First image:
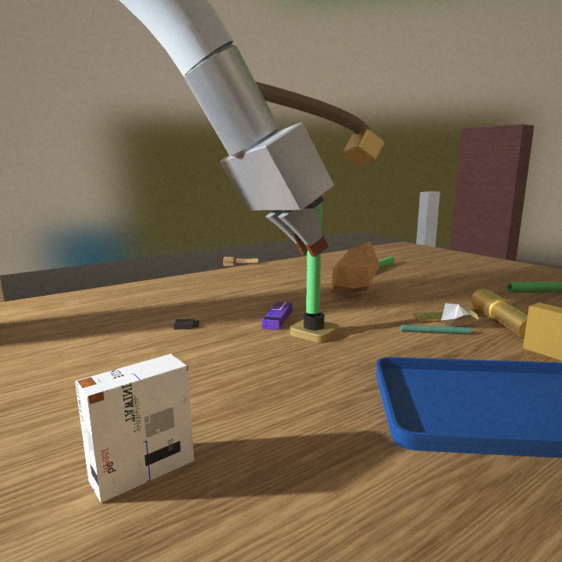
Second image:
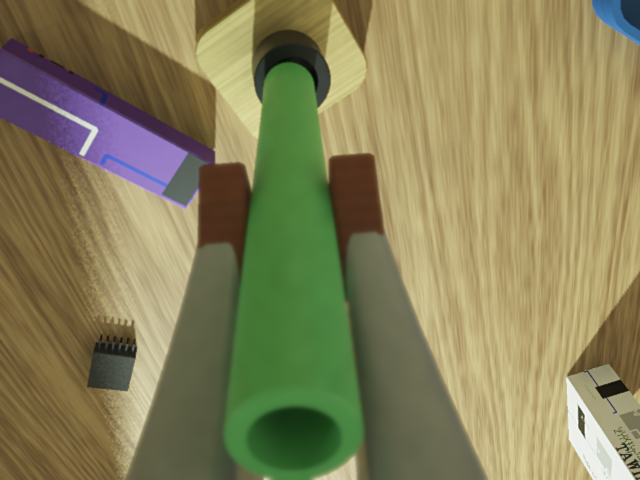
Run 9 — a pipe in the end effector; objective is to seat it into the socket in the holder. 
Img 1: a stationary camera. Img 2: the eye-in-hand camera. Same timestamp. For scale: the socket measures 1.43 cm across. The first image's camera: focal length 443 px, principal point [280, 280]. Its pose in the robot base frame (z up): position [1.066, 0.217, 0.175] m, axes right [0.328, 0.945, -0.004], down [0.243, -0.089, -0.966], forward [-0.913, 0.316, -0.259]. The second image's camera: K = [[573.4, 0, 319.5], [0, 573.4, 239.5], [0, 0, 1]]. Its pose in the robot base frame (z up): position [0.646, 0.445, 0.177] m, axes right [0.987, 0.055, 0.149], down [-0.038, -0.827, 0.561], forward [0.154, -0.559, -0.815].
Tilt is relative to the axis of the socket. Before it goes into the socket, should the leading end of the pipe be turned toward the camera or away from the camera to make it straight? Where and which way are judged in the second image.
toward
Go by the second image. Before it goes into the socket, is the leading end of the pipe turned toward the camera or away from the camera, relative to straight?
away
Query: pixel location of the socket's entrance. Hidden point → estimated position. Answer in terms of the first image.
[314, 314]
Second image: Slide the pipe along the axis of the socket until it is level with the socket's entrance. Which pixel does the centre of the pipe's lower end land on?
[288, 85]
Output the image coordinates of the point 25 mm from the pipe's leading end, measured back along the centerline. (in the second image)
[289, 118]
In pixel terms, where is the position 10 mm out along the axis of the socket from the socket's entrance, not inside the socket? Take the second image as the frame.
[297, 95]
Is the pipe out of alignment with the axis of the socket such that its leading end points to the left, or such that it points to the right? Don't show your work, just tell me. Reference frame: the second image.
right
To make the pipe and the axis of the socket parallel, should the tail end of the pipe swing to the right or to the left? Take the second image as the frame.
right
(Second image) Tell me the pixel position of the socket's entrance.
[292, 82]
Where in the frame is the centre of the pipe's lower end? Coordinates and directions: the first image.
[312, 312]
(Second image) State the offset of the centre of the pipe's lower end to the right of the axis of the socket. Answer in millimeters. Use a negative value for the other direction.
-1.5
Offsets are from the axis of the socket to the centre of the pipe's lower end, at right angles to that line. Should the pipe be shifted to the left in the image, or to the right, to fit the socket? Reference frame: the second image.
It should be shifted to the right.
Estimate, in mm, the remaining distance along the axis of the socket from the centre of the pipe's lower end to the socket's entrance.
2.2 mm
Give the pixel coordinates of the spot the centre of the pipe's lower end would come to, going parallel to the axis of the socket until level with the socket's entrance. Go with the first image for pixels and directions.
[312, 314]
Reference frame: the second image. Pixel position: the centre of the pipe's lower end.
[289, 88]
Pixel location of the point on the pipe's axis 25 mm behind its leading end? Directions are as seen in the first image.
[313, 288]
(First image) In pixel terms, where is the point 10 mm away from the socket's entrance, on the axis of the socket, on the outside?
[314, 305]
